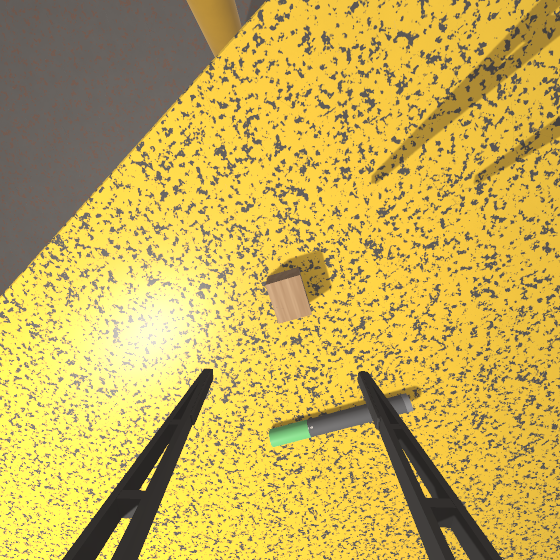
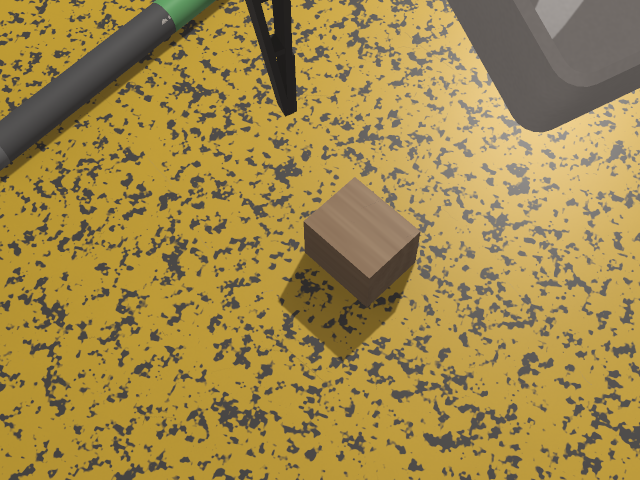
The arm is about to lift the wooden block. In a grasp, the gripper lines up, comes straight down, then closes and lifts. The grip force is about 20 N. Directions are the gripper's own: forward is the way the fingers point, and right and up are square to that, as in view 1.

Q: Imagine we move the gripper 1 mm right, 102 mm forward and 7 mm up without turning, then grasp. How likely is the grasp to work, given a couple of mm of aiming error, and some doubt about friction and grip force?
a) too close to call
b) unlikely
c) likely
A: a
